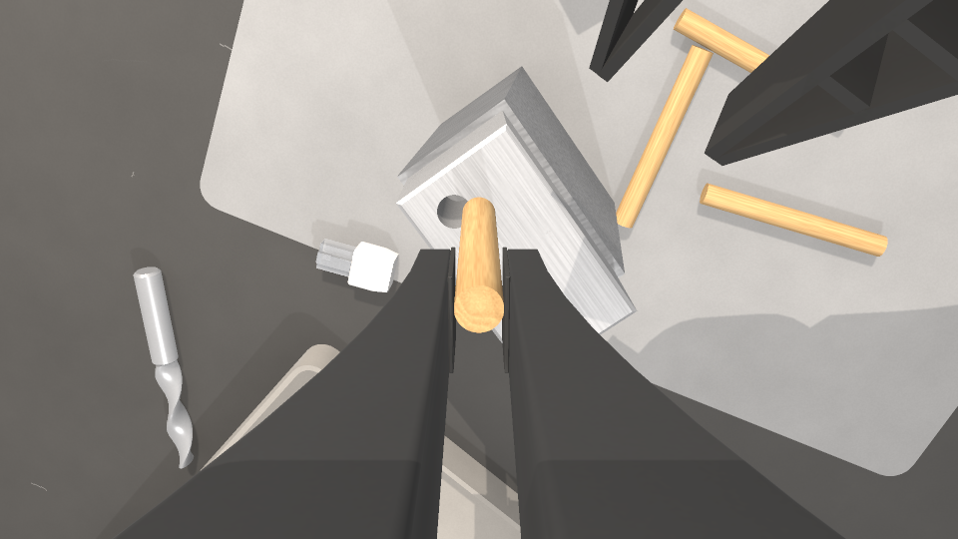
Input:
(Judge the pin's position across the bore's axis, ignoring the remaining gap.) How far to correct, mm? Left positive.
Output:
6 mm
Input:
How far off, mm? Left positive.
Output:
-6 mm
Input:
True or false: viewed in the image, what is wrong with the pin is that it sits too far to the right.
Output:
True
